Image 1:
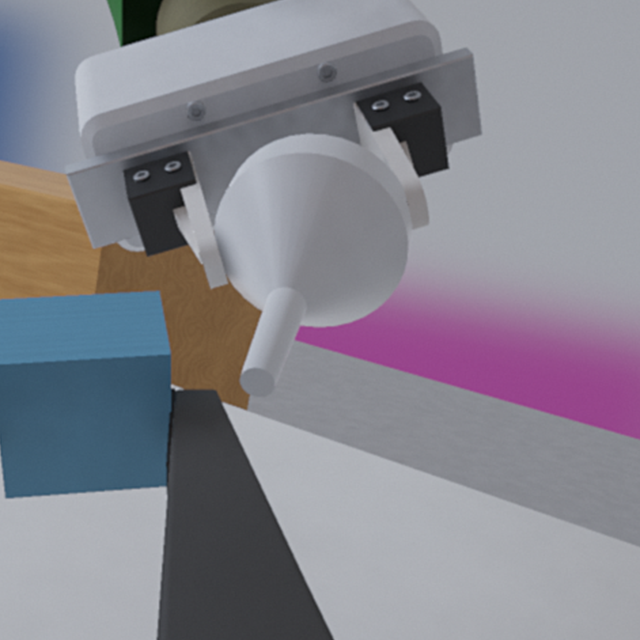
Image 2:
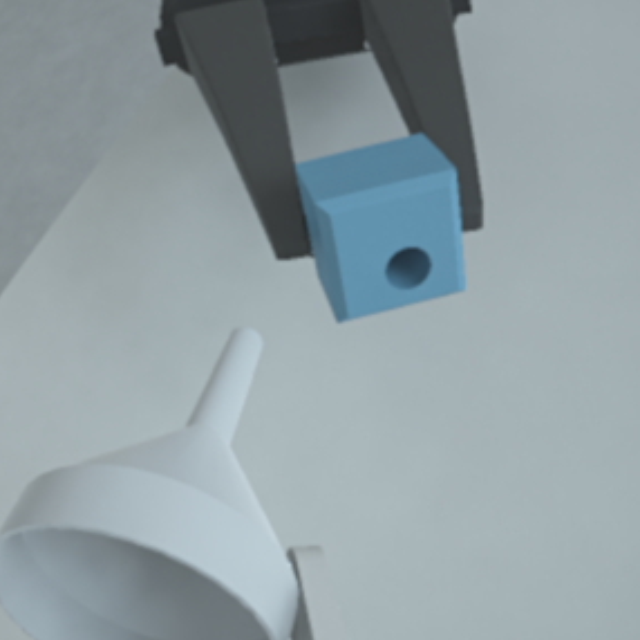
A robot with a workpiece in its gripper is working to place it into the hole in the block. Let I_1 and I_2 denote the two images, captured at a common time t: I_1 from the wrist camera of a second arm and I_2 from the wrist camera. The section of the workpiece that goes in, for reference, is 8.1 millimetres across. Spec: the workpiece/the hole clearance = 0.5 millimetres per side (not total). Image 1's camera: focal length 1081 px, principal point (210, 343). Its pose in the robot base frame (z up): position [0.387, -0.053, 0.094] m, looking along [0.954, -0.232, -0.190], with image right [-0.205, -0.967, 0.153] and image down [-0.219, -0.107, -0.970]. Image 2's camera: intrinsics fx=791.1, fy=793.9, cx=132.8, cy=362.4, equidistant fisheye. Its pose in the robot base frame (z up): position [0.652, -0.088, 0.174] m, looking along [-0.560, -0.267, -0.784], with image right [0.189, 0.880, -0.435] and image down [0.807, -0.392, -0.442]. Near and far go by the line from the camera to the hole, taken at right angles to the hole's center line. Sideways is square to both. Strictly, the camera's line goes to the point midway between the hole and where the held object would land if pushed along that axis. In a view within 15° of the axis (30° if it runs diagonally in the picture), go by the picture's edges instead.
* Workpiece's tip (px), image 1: (257, 382)
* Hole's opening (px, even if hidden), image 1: (72, 372)
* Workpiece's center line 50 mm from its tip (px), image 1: (306, 250)
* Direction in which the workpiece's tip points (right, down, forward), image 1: [-0.25, 0.55, -0.80]
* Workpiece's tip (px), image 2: (245, 340)
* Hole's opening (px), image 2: (408, 268)
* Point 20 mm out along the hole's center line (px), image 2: (444, 328)
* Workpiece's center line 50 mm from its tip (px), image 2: (158, 552)
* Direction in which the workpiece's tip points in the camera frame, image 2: [0.35, -0.63, 0.69]
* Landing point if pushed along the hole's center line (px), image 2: (244, 336)
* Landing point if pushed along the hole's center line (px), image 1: (258, 387)

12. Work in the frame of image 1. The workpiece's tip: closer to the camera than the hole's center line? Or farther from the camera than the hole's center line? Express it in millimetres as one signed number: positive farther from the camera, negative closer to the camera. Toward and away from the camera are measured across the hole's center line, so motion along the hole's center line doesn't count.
10.2

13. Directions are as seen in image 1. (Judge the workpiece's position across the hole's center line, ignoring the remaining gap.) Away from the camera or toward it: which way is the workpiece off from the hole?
away

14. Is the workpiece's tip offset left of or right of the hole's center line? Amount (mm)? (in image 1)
Right, 31.9 mm

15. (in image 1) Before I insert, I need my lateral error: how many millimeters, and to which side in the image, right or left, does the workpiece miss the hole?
31.9 mm, right

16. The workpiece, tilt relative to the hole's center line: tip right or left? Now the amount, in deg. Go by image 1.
Left, 22°

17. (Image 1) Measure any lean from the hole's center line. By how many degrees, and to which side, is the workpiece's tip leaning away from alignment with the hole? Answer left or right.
22 degrees, left

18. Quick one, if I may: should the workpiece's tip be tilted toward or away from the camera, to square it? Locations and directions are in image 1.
Away

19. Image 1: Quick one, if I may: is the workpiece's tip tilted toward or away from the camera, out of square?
Toward
